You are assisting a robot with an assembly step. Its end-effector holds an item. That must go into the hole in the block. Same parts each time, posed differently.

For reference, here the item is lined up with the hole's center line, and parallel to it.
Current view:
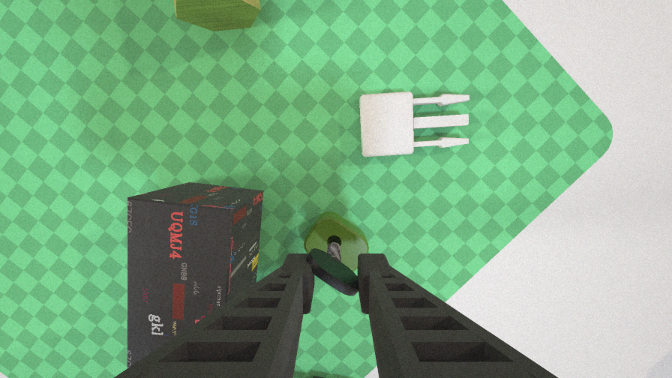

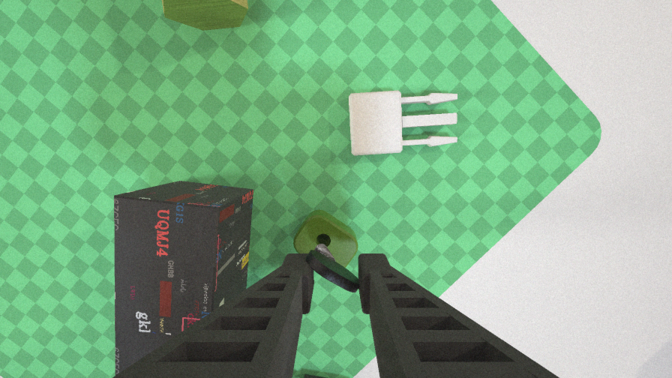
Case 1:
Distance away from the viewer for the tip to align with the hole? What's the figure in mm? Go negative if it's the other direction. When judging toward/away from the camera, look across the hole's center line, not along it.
-1.2

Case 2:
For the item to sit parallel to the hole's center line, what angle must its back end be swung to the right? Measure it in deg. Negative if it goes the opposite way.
-14

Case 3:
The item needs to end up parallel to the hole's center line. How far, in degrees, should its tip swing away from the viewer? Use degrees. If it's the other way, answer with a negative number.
-4

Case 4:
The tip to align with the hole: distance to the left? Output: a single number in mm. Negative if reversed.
-0.6

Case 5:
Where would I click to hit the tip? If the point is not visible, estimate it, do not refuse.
x=320, y=249

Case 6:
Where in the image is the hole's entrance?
x=323, y=240

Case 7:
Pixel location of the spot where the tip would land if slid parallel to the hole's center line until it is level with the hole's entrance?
x=321, y=243

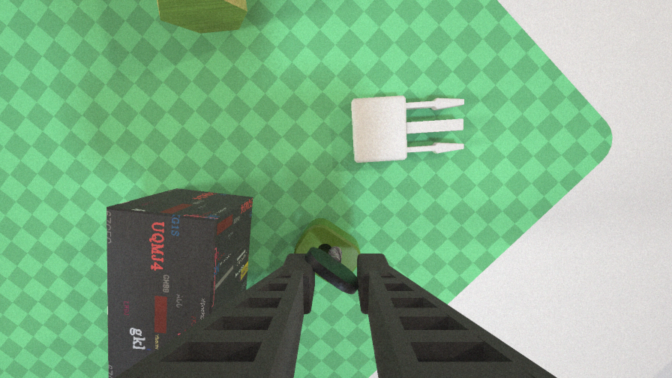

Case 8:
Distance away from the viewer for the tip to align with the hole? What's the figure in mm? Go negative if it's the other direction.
0.8

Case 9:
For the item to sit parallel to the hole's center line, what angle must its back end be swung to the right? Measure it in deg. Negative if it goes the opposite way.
3

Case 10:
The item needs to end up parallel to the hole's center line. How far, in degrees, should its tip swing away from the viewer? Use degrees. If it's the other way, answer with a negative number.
-6

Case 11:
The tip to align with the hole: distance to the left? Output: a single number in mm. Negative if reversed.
4.8

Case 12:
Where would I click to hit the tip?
x=335, y=252

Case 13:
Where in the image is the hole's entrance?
x=325, y=250

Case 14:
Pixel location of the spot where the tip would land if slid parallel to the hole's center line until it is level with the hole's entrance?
x=335, y=249

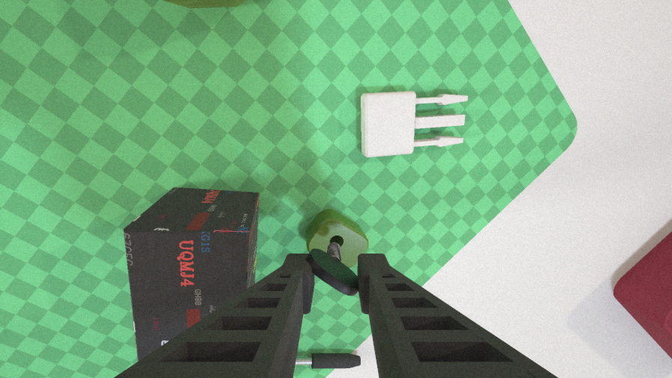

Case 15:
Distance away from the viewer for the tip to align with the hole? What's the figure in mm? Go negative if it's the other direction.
3.3

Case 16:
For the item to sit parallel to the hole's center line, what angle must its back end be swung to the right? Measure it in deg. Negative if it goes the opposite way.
7

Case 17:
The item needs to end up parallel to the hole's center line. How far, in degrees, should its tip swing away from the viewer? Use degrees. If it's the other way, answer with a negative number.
-12

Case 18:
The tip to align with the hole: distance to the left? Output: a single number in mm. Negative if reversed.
-2.1

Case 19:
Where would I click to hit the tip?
x=334, y=248

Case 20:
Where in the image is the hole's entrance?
x=336, y=241

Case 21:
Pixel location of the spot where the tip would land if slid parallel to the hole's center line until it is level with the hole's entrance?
x=330, y=237

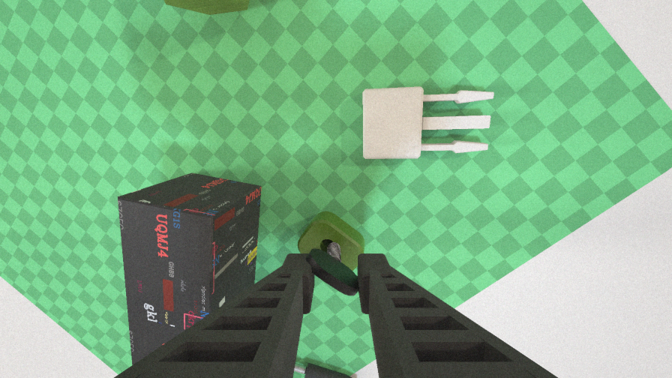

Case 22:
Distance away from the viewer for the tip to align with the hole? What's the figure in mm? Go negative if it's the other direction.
1.4

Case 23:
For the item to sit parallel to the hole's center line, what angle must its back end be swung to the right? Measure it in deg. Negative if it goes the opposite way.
-6

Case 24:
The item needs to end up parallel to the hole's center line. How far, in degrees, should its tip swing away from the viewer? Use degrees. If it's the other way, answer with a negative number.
-9

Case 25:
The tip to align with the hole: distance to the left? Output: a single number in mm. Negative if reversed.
3.1

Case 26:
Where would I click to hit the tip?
x=334, y=248

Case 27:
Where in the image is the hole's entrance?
x=327, y=246

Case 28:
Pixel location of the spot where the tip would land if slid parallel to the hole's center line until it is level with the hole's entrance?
x=334, y=245

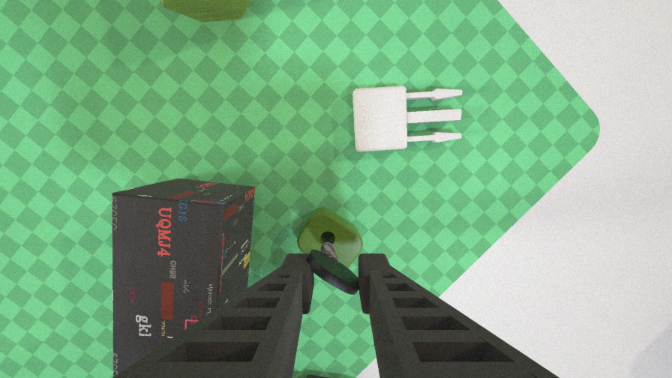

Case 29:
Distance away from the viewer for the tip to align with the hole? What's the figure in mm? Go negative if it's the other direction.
-2.2

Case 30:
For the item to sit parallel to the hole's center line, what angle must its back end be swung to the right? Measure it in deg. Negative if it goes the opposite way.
-6

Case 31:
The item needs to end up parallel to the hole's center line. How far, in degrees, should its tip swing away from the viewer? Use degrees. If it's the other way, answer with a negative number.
0

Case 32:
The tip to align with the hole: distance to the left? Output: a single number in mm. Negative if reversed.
-0.4

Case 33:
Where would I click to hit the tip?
x=327, y=248

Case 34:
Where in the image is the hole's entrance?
x=327, y=238

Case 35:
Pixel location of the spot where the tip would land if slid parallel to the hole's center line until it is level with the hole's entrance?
x=326, y=243

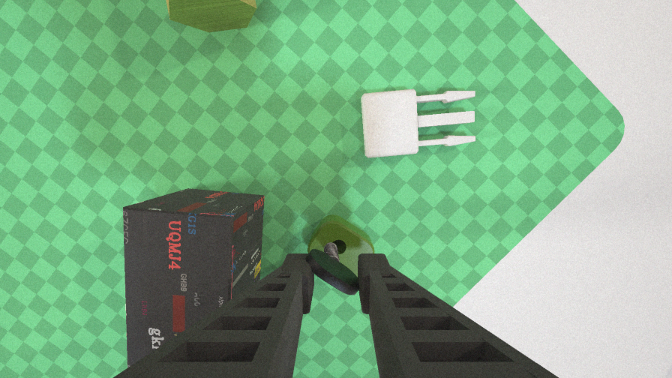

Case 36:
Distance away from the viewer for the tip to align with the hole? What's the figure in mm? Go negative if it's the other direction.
0.5

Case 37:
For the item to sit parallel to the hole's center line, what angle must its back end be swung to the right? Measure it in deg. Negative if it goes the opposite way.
-4

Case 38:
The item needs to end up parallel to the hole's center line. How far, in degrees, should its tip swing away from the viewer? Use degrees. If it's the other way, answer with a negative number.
0

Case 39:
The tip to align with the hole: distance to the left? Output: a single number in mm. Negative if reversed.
-3.7

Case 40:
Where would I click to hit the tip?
x=330, y=248

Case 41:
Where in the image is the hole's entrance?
x=338, y=247

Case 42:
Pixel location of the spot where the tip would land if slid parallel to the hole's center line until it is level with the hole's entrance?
x=330, y=245
